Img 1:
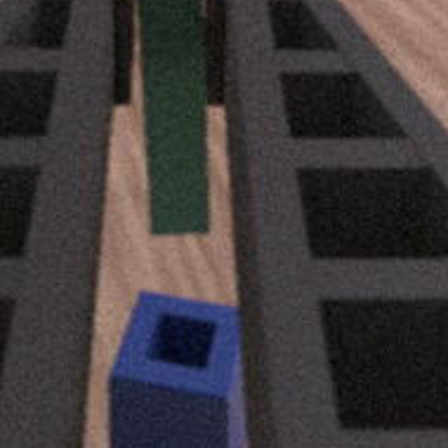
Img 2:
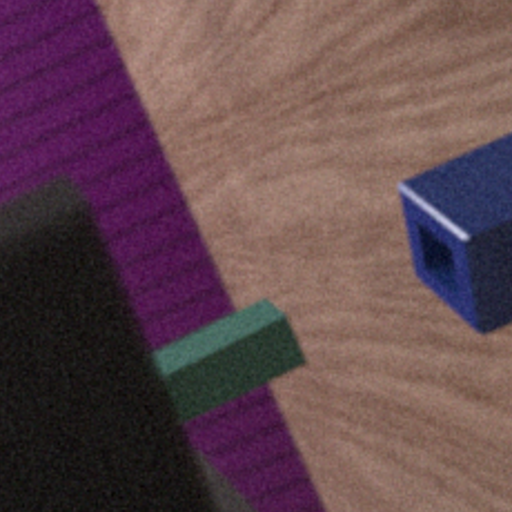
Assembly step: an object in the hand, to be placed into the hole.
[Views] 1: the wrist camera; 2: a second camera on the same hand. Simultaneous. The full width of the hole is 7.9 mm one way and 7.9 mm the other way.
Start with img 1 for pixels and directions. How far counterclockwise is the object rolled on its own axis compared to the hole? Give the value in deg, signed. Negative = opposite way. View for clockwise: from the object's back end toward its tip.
13.4
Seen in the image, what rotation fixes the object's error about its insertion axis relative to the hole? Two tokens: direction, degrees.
clockwise 13.4
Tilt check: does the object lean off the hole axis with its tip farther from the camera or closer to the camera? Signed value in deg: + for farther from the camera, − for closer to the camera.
1.3
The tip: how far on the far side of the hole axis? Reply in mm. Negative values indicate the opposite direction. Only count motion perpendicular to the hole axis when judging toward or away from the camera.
-0.5
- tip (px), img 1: [180, 214]
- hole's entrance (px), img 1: [182, 340]
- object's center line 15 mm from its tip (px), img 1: [175, 109]
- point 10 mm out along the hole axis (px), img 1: [182, 276]
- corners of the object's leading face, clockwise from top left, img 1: [151, 195], [209, 192], [211, 234], [150, 236]
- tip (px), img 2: [286, 329]
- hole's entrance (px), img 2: [437, 259]
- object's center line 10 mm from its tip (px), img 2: [212, 366]
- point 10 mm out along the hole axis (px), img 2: [358, 293]
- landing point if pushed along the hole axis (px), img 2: [440, 263]
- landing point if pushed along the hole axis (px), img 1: [178, 343]
